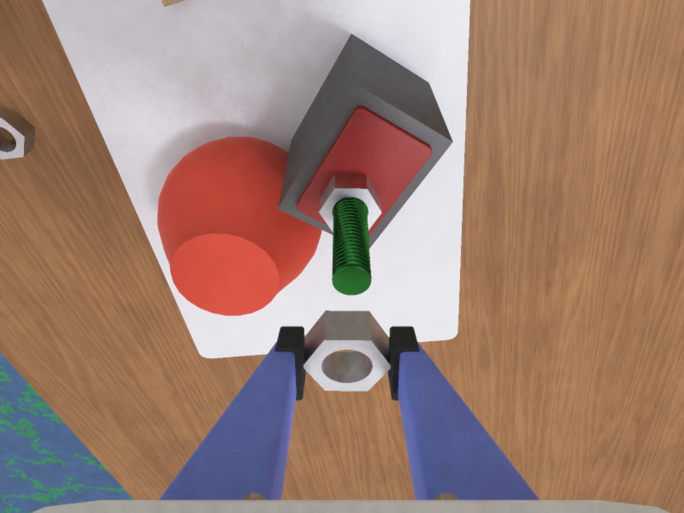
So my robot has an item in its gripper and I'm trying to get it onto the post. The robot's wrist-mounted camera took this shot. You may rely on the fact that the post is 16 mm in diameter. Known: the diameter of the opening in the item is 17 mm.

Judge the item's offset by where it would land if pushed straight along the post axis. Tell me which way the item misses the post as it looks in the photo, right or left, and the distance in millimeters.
Left, 2.1 millimeters

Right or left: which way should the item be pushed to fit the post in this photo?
It should be pushed to the right.

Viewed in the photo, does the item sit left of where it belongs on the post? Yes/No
Yes

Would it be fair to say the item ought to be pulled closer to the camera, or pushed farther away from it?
pulled
